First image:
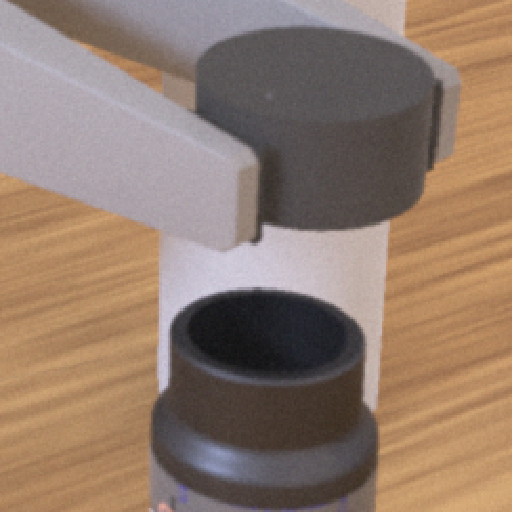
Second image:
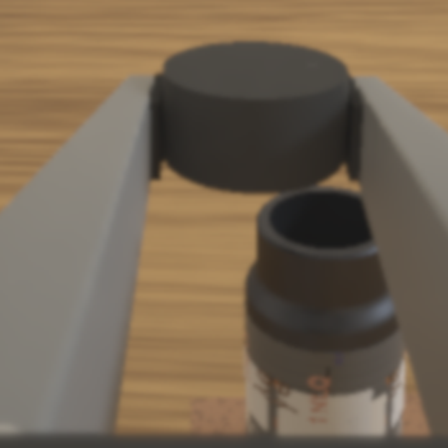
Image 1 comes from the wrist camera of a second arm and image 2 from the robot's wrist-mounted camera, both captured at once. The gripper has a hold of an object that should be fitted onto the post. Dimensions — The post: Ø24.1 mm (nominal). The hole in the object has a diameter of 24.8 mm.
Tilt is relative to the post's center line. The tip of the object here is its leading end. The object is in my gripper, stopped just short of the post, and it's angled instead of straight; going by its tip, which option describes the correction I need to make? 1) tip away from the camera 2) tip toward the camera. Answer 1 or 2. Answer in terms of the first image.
2
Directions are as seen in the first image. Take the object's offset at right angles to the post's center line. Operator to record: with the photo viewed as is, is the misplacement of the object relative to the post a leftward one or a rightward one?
Rightward
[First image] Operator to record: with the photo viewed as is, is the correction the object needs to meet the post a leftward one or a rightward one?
Leftward
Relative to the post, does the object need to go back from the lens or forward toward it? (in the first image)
Forward toward the lens, 13 mm.
